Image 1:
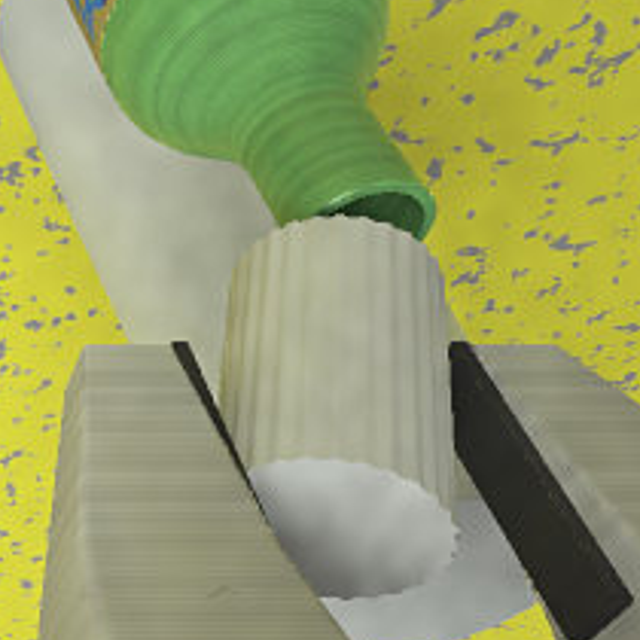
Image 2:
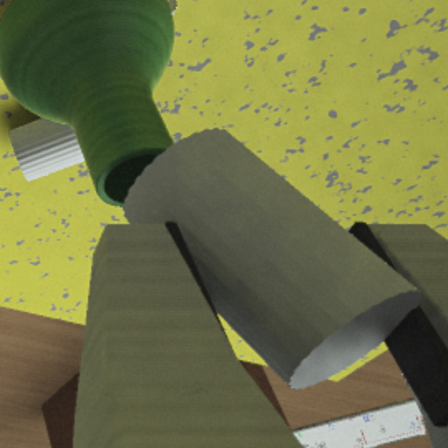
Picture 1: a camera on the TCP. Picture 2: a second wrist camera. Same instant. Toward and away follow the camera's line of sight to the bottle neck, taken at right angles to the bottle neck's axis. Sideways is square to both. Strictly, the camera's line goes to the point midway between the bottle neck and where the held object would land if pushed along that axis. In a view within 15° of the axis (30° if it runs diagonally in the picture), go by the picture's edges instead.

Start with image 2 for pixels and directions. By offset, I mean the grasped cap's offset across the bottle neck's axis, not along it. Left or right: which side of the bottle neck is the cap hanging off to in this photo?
right
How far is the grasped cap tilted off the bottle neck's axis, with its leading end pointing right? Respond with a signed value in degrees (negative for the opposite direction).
-19
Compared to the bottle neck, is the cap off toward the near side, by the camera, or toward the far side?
Toward the near side, 1.6 mm.
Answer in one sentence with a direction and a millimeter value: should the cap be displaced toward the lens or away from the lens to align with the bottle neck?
It should be displaced 1.6 mm away from the lens.
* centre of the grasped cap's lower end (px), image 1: [333, 288]
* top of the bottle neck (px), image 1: [366, 232]
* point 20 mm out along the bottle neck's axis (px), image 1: [472, 400]
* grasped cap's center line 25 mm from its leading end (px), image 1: [327, 494]
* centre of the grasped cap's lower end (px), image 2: [177, 178]
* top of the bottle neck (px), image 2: [139, 179]
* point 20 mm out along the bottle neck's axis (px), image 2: [187, 293]
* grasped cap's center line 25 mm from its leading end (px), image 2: [327, 317]
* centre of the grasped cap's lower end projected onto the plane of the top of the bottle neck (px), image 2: [169, 160]
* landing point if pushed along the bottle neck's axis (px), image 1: [318, 262]
